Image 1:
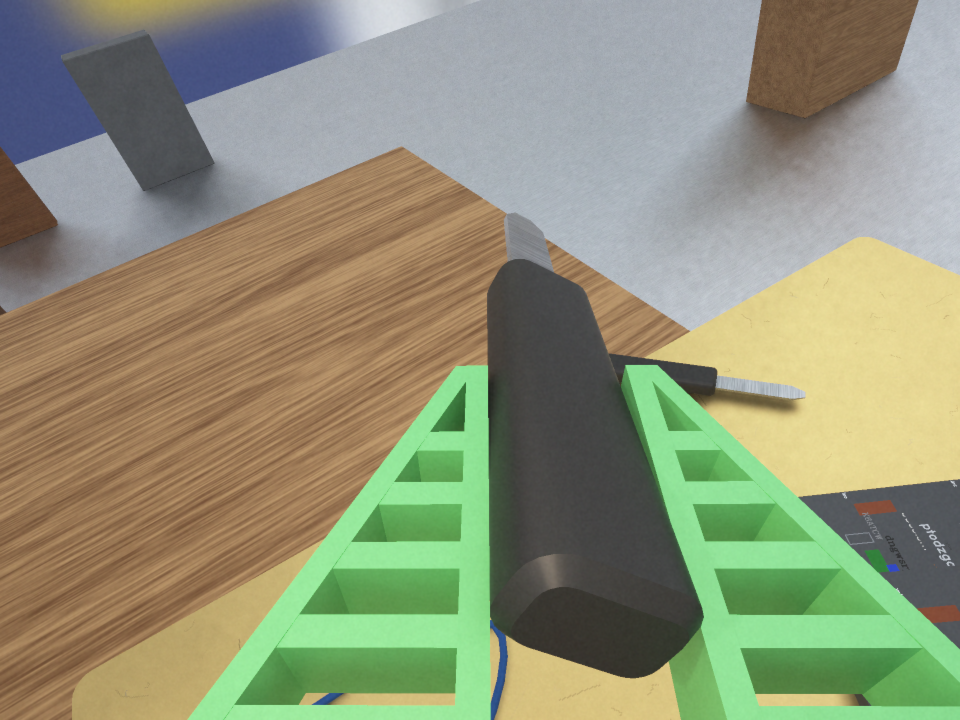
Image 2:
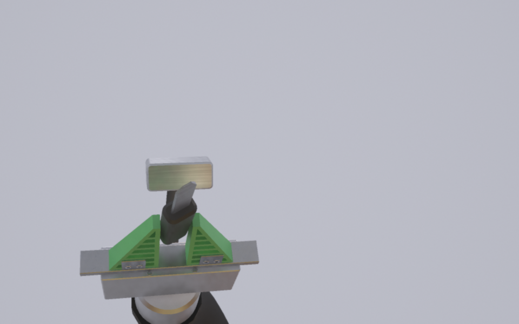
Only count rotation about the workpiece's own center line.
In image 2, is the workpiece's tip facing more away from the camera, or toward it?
toward
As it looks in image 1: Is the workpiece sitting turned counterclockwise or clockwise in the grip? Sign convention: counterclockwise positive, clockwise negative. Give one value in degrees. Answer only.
-27
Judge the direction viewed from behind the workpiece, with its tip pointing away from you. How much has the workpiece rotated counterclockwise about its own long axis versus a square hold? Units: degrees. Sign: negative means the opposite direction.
-27
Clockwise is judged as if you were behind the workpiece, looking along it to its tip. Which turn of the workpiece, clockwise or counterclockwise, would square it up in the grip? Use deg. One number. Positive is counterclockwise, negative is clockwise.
27
